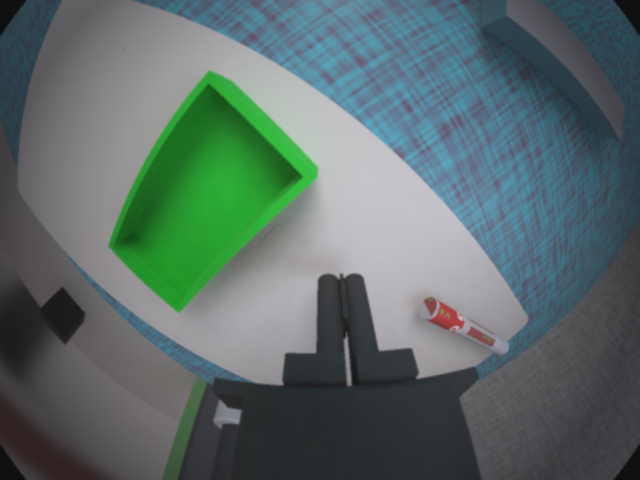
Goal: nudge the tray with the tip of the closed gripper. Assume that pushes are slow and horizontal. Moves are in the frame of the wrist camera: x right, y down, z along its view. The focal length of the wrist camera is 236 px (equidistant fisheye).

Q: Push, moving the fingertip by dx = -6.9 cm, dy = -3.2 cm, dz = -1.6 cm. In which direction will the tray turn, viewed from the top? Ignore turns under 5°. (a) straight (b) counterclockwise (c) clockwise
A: a

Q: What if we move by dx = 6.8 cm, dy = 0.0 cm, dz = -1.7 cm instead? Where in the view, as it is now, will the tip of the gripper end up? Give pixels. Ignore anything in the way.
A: (465, 284)
